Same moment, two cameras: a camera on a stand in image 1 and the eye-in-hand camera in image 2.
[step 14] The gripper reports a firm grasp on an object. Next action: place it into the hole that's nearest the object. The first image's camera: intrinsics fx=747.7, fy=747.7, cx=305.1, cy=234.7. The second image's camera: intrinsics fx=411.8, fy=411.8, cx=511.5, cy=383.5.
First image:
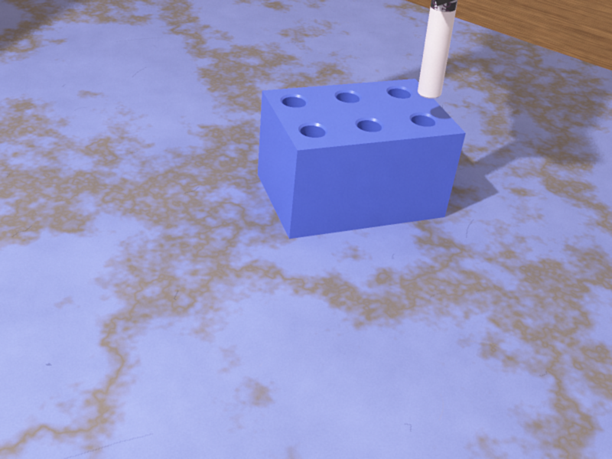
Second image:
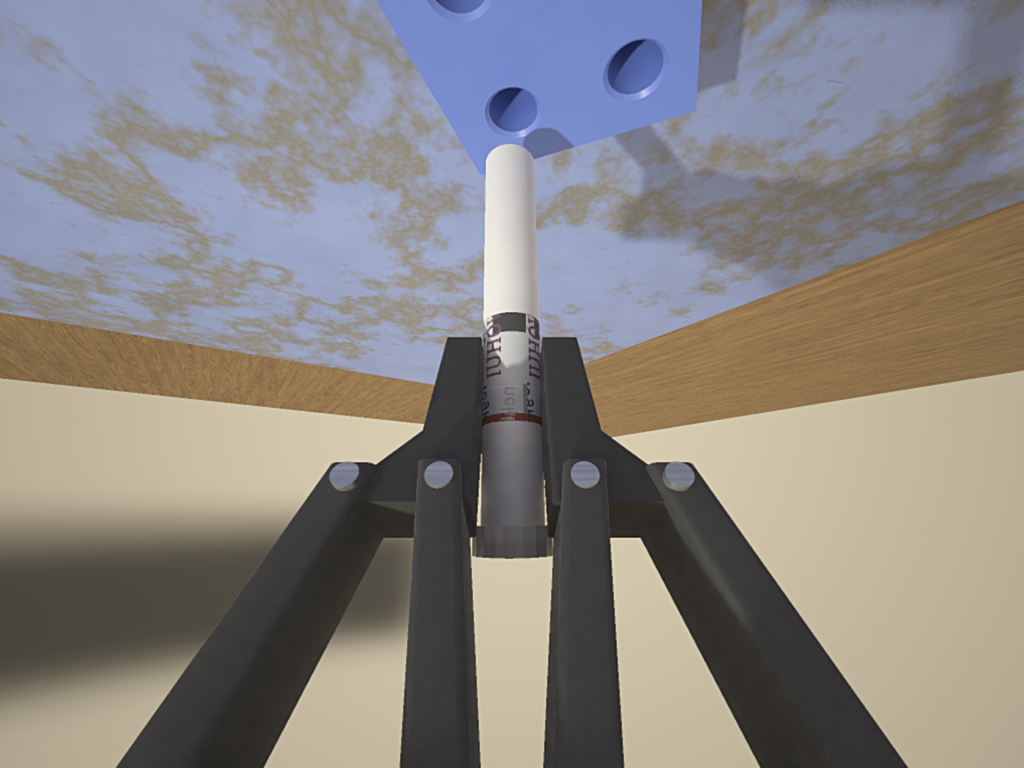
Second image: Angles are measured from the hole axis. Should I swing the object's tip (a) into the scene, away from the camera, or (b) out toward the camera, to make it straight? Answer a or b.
b
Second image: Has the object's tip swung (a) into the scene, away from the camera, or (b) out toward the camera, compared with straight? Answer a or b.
a
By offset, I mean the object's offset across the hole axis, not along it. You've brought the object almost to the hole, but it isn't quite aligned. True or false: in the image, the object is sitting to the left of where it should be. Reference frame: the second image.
True
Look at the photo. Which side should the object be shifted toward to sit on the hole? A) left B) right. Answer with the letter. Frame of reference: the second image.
B
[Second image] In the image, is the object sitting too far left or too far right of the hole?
Left
